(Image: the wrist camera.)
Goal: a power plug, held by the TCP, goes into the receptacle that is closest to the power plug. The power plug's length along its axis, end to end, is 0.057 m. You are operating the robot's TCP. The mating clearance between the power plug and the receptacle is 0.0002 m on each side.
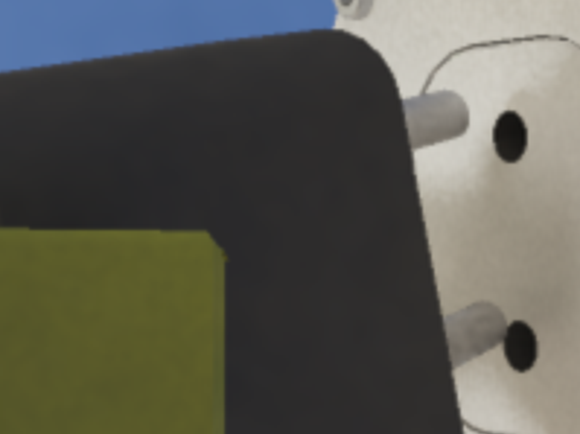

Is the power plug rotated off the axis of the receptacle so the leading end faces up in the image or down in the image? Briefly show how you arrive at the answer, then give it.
Leading end at (470, 219)
20 mm back along its center line: (323, 276)
If it were straight, that would be at (262, 230)
The difference has a component of 49.3 px down in the image
At about 13.04 px/mm, that's 49.3 / 13.04 = 3.8 mm
Its tail end leans asin(3.8 / 20) = 11° that way, so its leading end points up in the image
So: Up
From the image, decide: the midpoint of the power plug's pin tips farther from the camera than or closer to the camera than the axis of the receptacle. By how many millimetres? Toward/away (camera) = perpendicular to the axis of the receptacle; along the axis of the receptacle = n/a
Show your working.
Leading end at (470, 219), receptacle at (515, 241)
Gap along the axis ≈ 4.0 mm
Pushed straight in, it lands at (506, 217)
Its miss has a component of 7.1 px farther from the camera
Scale that way ≈ 7.3 px/mm
Offset = 7.1 / 7.3 = 1.0 mm
So: Farther, 1.0 mm
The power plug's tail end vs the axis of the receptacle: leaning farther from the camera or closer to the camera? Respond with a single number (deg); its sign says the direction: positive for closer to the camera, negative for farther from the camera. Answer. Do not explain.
17
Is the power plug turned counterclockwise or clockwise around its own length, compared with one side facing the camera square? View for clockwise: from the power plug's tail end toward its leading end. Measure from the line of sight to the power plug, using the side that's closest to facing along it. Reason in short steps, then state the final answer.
Across its leading end, its midline runs from (447, 89) to (493, 344)
Square to the camera, that would run from (419, 96) to (521, 339)
So it's rolled about 15° clockwise
So: Clockwise
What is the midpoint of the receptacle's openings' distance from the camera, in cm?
13.4 cm
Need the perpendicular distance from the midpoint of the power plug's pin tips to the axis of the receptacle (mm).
2.4 mm
